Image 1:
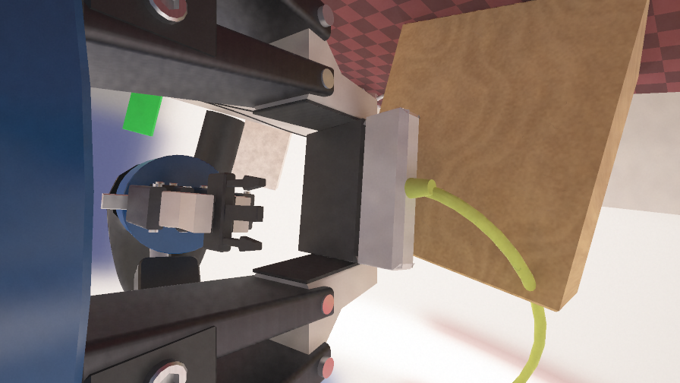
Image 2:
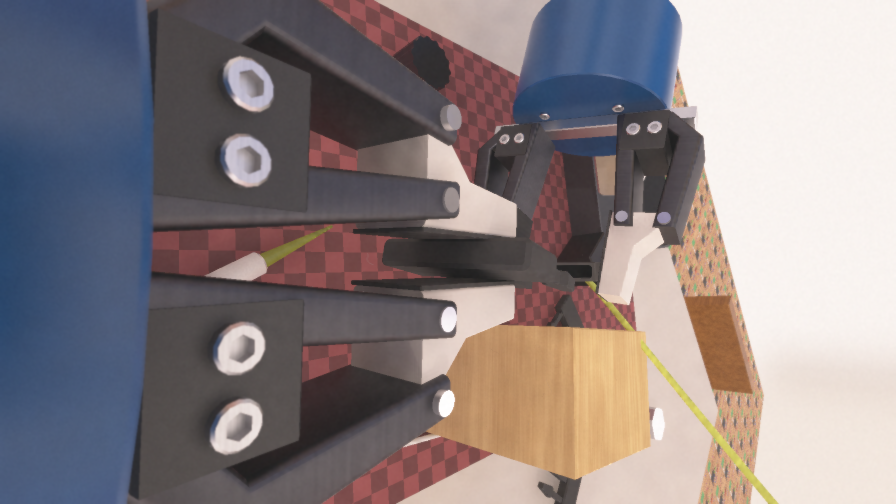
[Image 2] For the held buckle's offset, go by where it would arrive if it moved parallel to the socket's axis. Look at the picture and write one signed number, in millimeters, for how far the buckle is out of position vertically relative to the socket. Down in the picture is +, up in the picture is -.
+3.5 mm

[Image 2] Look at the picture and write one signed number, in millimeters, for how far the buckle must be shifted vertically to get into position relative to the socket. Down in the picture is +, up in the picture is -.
-3.5 mm

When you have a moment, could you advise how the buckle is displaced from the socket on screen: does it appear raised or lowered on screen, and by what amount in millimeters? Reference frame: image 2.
Lowered, 3.5 mm

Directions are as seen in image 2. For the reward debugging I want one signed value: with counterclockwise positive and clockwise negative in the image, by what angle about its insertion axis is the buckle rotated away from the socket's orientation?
-2°

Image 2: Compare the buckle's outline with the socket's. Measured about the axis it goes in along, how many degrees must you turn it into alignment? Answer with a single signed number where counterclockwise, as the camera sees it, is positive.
+2 degrees

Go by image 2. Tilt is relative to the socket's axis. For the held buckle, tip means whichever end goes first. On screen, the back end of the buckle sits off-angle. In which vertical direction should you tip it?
Down

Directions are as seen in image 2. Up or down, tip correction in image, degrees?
Up 11°

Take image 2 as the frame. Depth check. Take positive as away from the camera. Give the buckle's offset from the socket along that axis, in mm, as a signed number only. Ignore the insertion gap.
-8.4
